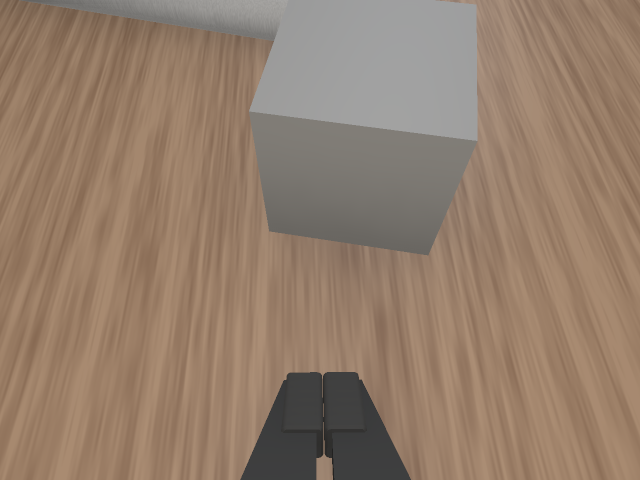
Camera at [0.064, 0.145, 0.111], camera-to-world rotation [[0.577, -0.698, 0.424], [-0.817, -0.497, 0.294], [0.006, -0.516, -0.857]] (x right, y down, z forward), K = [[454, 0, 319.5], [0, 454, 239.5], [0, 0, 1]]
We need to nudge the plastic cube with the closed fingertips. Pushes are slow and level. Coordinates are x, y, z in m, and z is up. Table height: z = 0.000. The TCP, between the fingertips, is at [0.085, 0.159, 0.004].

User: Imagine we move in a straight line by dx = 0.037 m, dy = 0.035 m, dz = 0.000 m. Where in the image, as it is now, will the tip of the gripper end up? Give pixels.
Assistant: [298, 206]

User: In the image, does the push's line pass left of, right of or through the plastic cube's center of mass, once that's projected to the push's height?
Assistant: Left of it

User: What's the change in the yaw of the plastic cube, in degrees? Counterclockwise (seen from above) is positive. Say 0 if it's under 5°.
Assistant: -12
